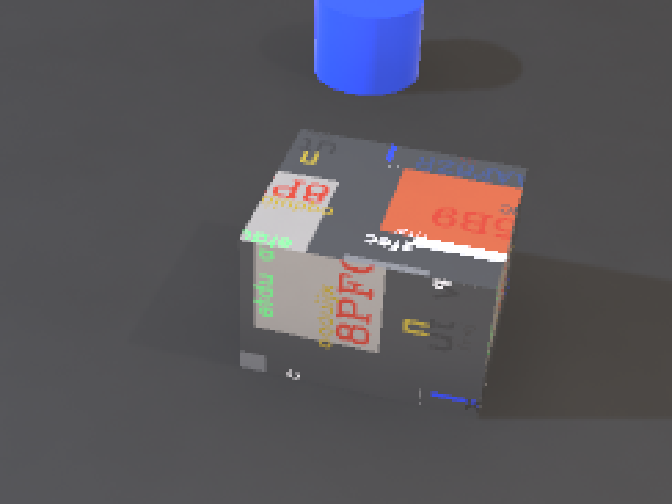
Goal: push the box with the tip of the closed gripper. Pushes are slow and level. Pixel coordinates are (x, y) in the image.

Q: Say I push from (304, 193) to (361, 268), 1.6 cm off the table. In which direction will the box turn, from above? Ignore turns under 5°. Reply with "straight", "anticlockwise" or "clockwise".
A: anticlockwise
